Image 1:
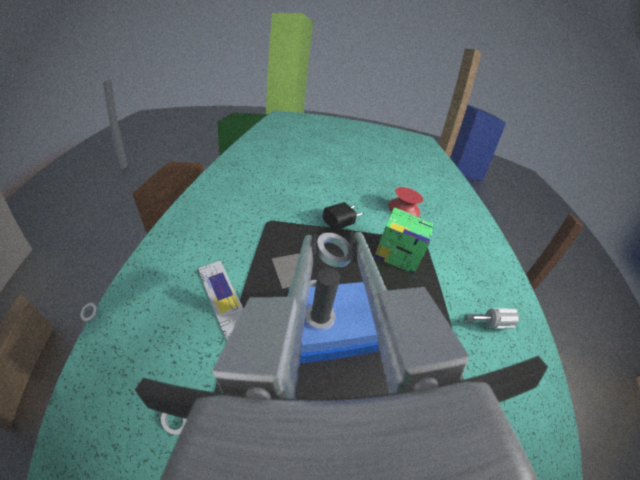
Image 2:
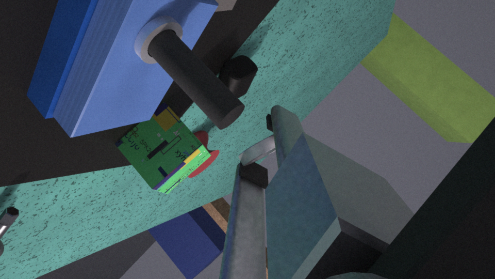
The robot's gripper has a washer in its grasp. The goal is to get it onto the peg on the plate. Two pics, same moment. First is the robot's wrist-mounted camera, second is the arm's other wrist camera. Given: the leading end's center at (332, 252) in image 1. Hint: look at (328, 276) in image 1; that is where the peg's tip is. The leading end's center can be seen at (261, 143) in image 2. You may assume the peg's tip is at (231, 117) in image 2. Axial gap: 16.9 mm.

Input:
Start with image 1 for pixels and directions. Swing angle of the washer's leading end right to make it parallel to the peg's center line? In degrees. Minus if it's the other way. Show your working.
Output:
Leading end at (332, 252)
10 mm back along its center line: (339, 241)
If it were straight, that would be at (335, 240)
The difference has a component of 4.3 px right
At about 1.65 px/mm, that's 4.3 / 1.65 = 2.6 mm
Its rear end leans asin(2.6 / 10) = 15° that way, so its leading end points left
Final answer: 15
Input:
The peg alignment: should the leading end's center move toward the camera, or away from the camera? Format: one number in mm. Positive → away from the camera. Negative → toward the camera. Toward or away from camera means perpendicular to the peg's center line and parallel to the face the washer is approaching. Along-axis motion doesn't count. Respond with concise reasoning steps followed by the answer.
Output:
Image 1: leading end at (332, 252), peg at (328, 276)
Image 2: leading end at (261, 143), peg at (231, 117)
Let g be the gap along the axis, d the offset away from image 1's camera, and s the offset to the right in image 1
s ≈ -0.8 mm
In image 1 it looks 15.4 mm out along the axis: 0.65 g + 0.76 d = 15.4
In image 2 it looks 17.8 mm out along the axis: 0.96 g + 0.28 d + 0.04 s = 17.8
Solving: g = 16.9 mm, d = 5.8 mm
Final answer: -5.8
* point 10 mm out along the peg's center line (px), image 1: (331, 266)
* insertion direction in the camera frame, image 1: [-0.11, 0.74, 0.66]
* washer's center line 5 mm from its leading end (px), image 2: (267, 153)
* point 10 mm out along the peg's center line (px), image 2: (246, 133)
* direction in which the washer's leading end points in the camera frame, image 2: [-0.47, -0.87, 0.13]
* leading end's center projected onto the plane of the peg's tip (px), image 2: (237, 117)
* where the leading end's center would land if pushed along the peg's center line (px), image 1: (329, 269)
